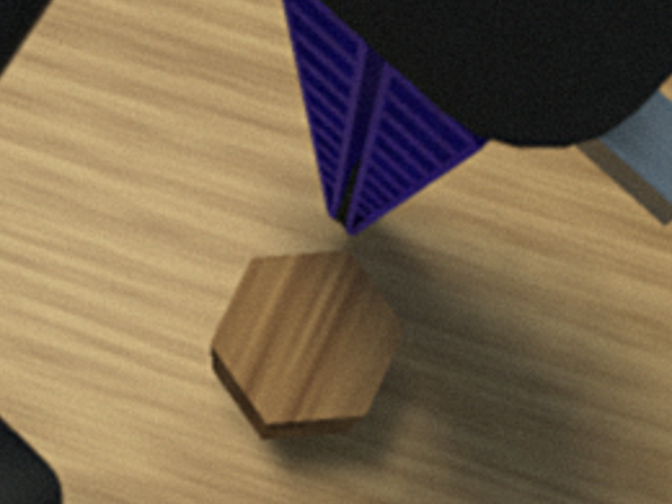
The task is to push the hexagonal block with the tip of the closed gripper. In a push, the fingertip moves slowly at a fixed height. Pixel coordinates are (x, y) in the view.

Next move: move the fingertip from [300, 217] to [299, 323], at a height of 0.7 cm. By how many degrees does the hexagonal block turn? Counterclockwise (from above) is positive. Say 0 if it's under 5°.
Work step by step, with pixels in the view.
In the view, it goes mostly down.
The center of mass is at [302, 350]. Projected to the push's height, it's at [299, 358].
The push's line passes through the center of mass.
Pushing down, through the center of mass, slides it with almost no turn.
Answer: 0
